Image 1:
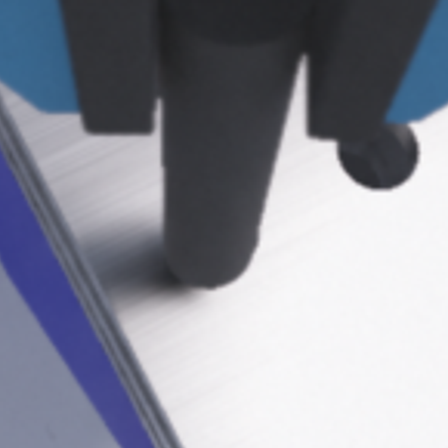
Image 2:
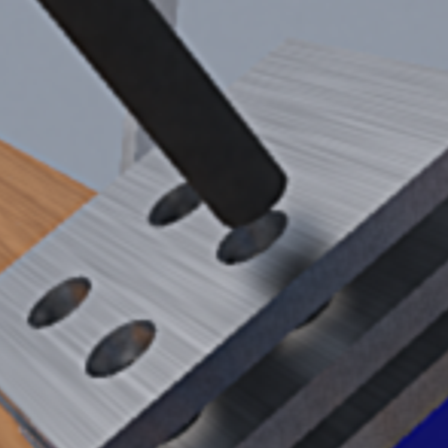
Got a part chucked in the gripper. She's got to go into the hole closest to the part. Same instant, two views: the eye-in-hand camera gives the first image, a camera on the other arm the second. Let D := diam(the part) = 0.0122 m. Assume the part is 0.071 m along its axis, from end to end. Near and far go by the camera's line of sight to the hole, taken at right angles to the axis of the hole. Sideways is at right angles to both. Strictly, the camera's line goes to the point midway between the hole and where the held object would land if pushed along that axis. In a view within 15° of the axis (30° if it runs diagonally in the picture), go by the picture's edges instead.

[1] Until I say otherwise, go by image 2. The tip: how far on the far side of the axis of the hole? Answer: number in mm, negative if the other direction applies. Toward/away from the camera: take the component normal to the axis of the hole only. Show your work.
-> Image 2: tip at (252, 197), hole at (251, 237)
Image 1: tip at (209, 245), hole at (217, 229)
Let g be the gap along the axis, d the offset away from image 2's camera, and s the offset to the right in image 2
s ≈ 3.4 mm
In image 2 it looks 4.8 mm out along the axis: 0.89 g + 0.45 d = 4.8
In image 1 it looks 0.2 mm across the axis (right is positive): 0.73 d + 0.68 s = 0.2
Solving: g = 6.9 mm, d = -2.9 mm
Answer: -2.9
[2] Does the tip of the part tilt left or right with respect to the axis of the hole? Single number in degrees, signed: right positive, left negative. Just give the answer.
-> +5
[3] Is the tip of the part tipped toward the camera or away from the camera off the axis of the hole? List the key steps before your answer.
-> If it were straight, the part would be seen about 64° from end-on
It's seen about 59° from end-on
Its rear end leans 64 - 59 = 5° toward the camera, so its tip points away from the camera
Answer: away
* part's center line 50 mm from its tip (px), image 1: (226, 89)
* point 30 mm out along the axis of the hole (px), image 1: (255, 166)
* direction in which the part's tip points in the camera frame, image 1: [0.01, 0.24, 0.97]
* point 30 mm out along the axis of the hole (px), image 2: (148, 82)
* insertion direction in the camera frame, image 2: [0.54, 0.77, 0.35]
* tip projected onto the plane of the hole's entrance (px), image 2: (275, 232)
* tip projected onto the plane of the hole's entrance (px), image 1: (202, 256)
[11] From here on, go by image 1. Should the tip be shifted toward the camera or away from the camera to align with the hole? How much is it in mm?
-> away, 4.4 mm
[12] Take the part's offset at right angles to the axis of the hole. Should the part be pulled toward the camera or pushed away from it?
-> pushed
